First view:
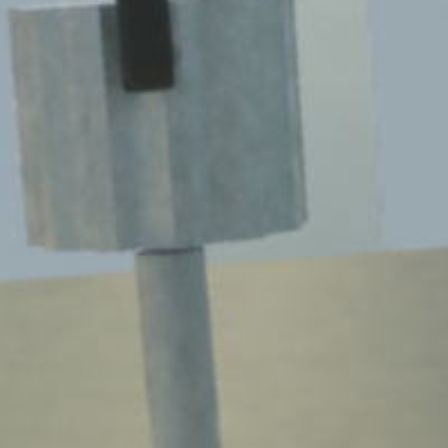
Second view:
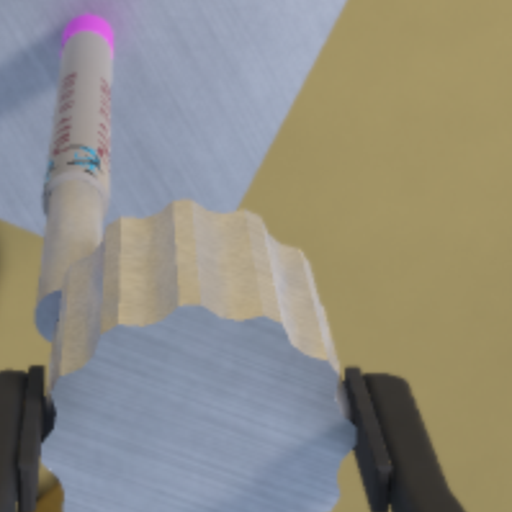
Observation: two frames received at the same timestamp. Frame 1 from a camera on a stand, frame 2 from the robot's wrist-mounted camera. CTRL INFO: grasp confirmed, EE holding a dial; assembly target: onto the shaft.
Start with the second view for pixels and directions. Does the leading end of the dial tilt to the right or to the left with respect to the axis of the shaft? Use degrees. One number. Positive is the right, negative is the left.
+1
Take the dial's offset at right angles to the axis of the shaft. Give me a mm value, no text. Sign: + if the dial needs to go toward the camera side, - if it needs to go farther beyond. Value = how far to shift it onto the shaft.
0.6
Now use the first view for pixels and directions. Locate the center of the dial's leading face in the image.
(167, 232)
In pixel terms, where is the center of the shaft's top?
(169, 250)
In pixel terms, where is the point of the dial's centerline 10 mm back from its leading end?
(159, 123)
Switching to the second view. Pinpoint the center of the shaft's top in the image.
(66, 318)
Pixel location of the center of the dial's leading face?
(189, 323)
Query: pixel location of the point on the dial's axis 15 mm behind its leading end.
(195, 405)
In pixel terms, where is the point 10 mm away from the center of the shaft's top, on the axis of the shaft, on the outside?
(62, 368)
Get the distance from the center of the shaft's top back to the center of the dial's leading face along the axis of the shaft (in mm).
0.4
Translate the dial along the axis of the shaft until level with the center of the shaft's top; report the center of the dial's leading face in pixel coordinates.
(189, 322)
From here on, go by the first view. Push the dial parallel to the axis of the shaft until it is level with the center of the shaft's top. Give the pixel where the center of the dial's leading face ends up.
(167, 236)
